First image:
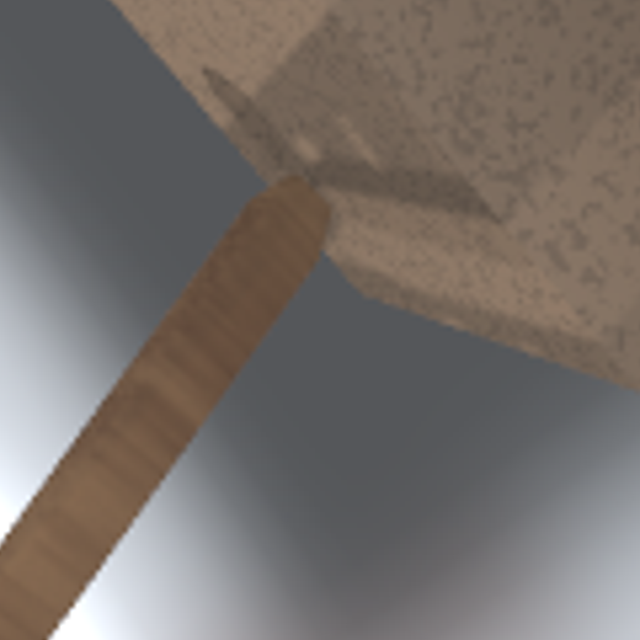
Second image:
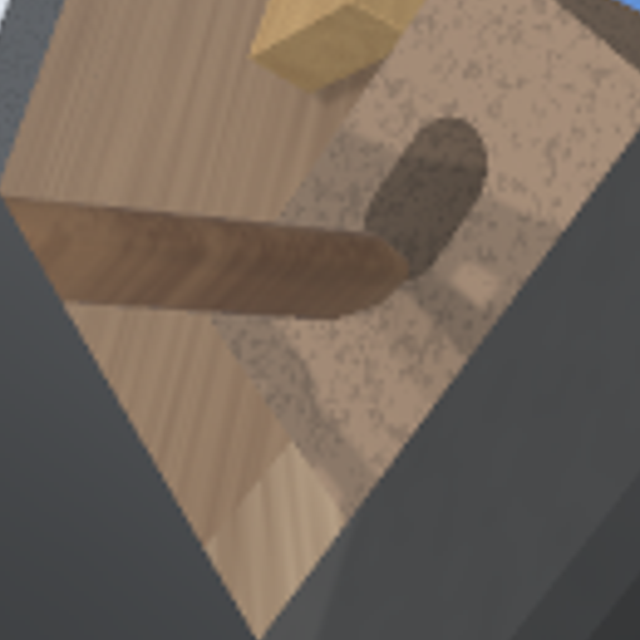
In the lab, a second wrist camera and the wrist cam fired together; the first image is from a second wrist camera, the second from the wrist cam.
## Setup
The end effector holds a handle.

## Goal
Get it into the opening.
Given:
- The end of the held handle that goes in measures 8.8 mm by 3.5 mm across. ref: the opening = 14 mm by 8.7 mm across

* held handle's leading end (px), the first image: (311, 192)
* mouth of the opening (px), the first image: (259, 129)
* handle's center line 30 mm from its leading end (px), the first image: (99, 487)
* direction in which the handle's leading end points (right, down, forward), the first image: [0.58, -0.77, 0.26]
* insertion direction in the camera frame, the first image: [0.71, -0.67, 0.22]
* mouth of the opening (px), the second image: (423, 198)
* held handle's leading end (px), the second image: (387, 280)
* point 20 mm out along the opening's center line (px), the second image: (236, 129)
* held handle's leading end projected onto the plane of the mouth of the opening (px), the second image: (392, 281)
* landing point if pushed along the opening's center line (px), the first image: (316, 187)
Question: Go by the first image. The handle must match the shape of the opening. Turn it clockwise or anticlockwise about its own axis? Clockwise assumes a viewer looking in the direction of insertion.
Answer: anticlockwise
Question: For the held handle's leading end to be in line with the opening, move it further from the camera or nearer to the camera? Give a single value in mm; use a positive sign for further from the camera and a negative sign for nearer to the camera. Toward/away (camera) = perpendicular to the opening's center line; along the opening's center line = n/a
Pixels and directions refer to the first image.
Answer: 0.0
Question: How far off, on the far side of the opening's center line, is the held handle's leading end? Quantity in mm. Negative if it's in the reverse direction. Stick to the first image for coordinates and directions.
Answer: 0.0
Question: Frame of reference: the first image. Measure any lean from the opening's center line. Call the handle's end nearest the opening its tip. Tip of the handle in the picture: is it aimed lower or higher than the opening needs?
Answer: higher
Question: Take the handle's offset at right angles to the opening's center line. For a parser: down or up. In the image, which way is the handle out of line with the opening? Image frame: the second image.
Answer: down
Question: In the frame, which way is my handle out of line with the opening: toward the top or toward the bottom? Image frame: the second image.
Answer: bottom
